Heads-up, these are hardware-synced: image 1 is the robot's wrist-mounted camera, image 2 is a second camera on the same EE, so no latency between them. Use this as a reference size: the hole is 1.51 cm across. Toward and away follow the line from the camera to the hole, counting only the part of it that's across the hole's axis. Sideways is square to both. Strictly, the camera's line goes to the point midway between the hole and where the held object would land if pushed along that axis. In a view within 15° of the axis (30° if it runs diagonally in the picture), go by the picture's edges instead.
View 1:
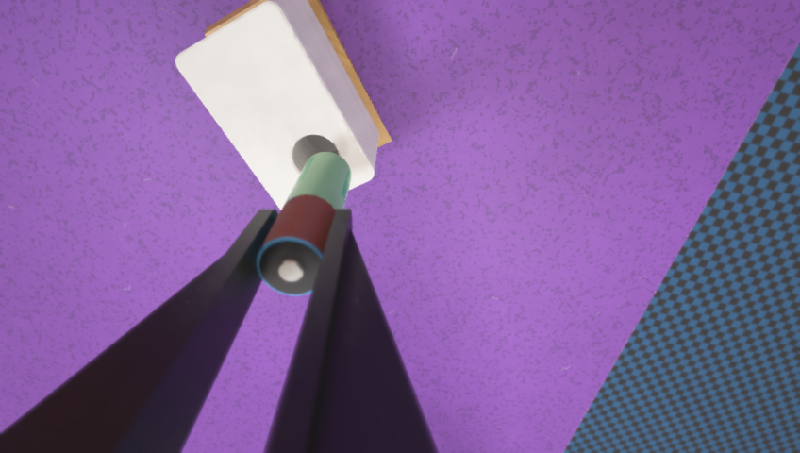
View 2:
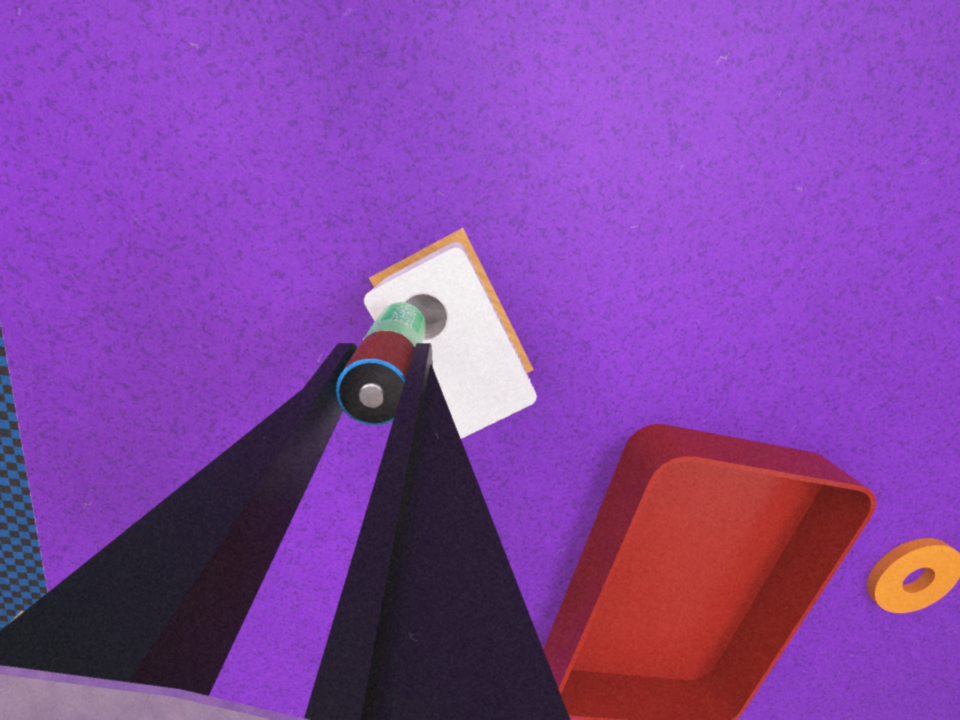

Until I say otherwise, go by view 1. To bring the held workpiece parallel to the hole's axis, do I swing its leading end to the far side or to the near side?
Near side
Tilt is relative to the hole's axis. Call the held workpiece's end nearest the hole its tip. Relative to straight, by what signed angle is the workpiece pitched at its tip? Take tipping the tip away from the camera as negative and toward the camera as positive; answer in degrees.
-2°
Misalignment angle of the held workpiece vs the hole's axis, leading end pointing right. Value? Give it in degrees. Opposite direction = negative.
1
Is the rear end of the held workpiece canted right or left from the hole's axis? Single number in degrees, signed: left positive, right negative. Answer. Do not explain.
1
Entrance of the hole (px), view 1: [315, 157]
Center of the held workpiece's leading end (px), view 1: [327, 174]
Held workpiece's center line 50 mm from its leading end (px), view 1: [291, 268]
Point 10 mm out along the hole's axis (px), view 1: [310, 170]
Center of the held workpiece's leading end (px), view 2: [401, 325]
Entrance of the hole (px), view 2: [423, 317]
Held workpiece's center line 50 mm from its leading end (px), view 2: [372, 394]
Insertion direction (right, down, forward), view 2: [-0.05, -0.30, 0.95]
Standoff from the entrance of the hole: 12 mm
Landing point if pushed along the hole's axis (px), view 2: [405, 317]
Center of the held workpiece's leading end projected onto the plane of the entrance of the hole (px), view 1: [333, 158]
